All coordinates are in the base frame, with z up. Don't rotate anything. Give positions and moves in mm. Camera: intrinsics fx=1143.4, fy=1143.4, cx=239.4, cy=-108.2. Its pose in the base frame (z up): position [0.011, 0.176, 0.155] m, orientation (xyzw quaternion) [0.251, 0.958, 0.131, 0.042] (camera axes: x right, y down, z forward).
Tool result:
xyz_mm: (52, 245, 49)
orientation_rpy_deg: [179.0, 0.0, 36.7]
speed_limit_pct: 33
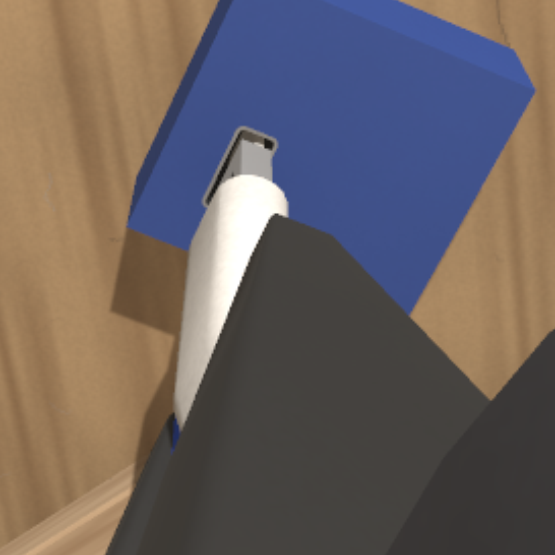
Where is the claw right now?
(52, 245, 49)
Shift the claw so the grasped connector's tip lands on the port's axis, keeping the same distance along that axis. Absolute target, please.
(52, 245, 49)
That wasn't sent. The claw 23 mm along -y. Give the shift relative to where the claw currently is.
(0, -23, 0)
